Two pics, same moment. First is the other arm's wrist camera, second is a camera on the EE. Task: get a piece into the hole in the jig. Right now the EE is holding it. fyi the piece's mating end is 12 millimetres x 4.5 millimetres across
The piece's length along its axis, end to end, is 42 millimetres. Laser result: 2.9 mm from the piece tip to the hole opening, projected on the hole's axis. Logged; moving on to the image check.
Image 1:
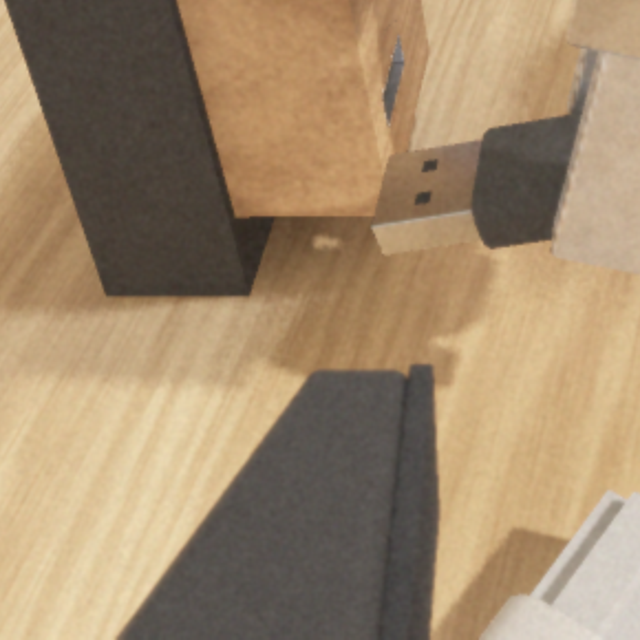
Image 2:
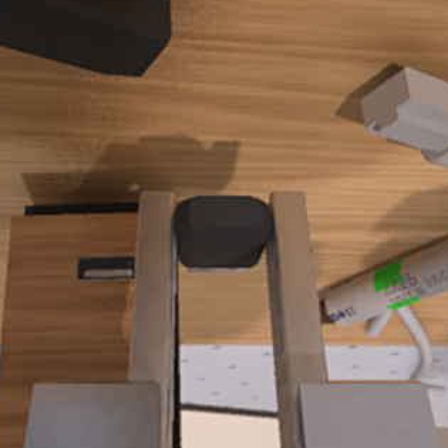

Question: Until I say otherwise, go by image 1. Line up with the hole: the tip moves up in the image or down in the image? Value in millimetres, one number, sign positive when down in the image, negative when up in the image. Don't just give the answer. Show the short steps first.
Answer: Tip at (385, 204), hole at (393, 80)
Gap along the axis ≈ 2.9 mm
Pushed straight in, it lands at (360, 204)
Its miss has a component of 123.6 px down in the image
Scale that way ≈ 8.47 px/mm
Offset = 123.6 / 8.47 = 14.6 mm
Answer: -14.6
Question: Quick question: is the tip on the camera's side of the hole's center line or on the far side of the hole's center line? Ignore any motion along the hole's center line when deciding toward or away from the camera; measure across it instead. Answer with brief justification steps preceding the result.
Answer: Image 1: tip at (385, 204), hole at (393, 80)
Image 2: tip at (217, 261), hole at (107, 267)
Let g be the gap along the axis, d the offset away from image 1's camera, and s the offset downward in image 1
s ≈ 14.6 mm
In image 1 it looks -0.9 mm out along the axis: 0.98 g + 0.22 d - 0.01 s = -0.9
In image 2 it looks -5.2 mm out along the axis: 0.37 g + 0.79 d + 0.48 s = -5.2
Solving: g = 3.0 mm, d = -16.9 mm
Answer: Camera's side
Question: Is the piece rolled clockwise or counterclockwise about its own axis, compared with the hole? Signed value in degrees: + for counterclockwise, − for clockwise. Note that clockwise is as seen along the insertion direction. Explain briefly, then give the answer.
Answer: Across its tip, its midline runs from (379, 189) to (391, 218)
Matched to the hole, that would run from (378, 189) to (391, 218)
So it's rolled about 2° clockwise
Answer: -2
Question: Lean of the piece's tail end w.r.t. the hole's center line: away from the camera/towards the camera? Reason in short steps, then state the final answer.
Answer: If it were straight, the piece would be seen about 77° from end-on
It's seen about 70° from end-on
Its tail end leans 77 - 70 = 7° towards the camera, so its tip points away from the camera
Answer: Towards
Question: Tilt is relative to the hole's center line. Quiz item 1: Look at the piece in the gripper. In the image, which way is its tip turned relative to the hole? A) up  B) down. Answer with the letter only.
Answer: B
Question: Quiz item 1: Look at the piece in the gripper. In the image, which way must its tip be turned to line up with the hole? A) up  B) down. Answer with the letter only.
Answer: A
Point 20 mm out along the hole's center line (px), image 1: (550, 77)
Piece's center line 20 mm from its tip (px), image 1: (554, 176)
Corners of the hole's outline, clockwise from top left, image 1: (398, 34), (403, 63), (387, 127), (382, 97)
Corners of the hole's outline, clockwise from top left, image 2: (78, 257), (138, 255), (138, 278), (77, 279)
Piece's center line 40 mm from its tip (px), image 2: (223, 214)
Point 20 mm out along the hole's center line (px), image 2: (96, 228)
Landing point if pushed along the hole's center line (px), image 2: (217, 266)
